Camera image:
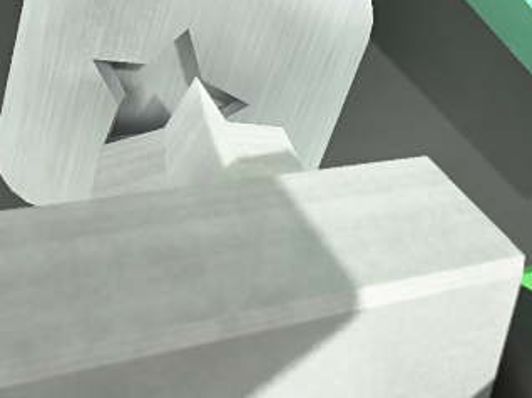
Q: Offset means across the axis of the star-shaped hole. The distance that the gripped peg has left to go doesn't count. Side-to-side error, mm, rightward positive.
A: 11.5 mm
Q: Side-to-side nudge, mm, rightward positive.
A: -11.5 mm
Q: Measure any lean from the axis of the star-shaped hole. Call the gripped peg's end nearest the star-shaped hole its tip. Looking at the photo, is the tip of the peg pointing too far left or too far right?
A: It's pointing too far left.
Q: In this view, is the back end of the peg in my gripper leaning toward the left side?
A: No
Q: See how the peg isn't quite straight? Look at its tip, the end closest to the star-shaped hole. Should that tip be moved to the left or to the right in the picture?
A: Right
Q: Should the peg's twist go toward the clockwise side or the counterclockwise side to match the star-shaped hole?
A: clockwise
